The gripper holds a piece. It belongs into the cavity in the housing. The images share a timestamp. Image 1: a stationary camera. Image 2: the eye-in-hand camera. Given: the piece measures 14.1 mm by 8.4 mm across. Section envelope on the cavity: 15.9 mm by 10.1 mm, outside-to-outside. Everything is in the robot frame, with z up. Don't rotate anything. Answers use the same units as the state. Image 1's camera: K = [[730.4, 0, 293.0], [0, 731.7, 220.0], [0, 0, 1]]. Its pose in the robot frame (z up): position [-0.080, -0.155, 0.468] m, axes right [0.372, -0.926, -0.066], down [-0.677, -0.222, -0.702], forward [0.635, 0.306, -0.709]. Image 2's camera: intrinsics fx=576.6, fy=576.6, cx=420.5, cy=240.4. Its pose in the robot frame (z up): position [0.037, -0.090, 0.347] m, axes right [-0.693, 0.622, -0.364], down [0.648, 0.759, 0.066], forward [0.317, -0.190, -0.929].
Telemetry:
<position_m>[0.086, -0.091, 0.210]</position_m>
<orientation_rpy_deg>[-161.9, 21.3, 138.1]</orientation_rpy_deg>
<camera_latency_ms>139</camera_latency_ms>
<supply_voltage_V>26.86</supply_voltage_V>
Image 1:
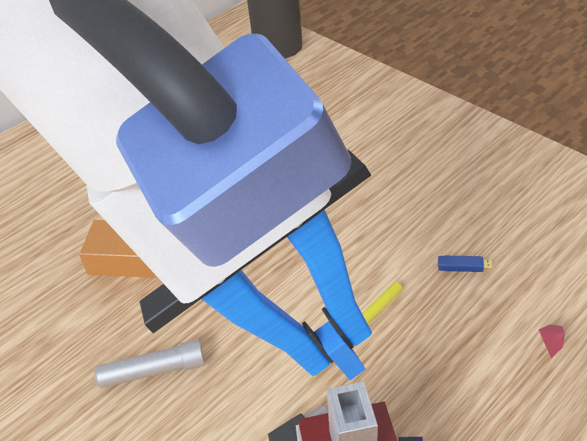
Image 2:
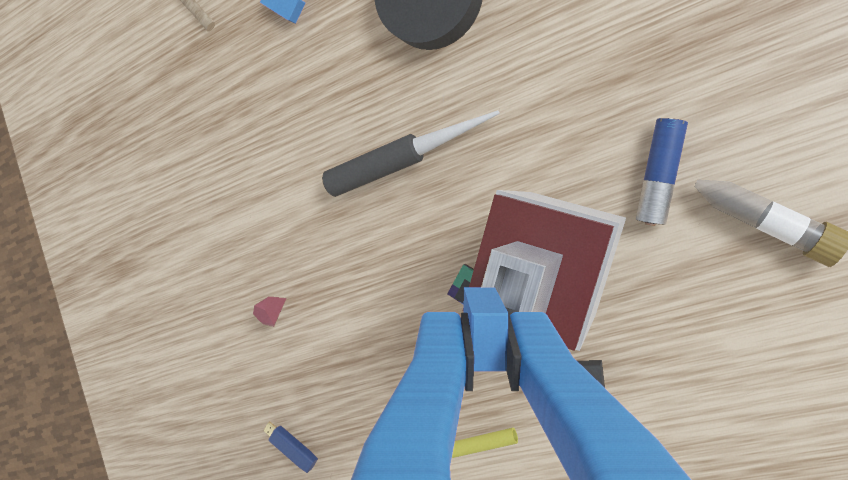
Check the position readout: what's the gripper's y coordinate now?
-0.091 m
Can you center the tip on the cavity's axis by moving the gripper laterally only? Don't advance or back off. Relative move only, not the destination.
[0.000, 0.000, 0.000]
